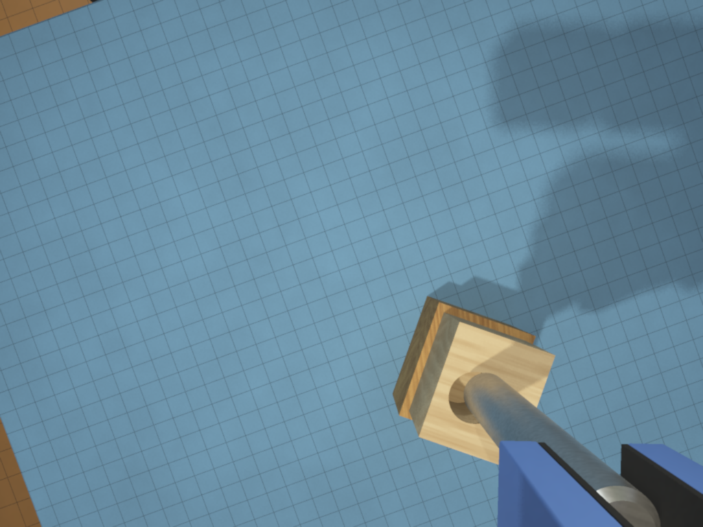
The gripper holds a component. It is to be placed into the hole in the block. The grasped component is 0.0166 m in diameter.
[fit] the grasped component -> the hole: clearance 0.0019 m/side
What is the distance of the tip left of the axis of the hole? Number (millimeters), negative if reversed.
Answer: -1.9
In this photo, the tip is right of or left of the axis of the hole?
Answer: right
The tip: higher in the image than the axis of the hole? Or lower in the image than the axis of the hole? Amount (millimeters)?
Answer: higher, 3.6 mm
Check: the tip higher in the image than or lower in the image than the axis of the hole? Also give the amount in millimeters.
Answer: higher, 3.6 mm
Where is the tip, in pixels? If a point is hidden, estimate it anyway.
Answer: (484, 393)
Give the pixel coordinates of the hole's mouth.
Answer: (474, 397)
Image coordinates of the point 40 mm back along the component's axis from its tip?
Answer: (519, 429)
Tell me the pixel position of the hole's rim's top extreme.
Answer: (474, 371)
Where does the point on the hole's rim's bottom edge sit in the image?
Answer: (474, 423)
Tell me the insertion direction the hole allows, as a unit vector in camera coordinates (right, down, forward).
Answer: [0.00, -0.02, 1.00]
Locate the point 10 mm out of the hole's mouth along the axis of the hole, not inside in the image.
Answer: (481, 405)
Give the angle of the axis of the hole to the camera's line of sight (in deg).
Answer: 21 degrees
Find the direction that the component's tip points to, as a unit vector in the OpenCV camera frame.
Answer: [0.00, -0.01, 1.00]
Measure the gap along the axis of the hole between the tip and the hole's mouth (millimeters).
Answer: 7.0 mm
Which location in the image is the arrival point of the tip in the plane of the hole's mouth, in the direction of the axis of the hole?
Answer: (479, 388)
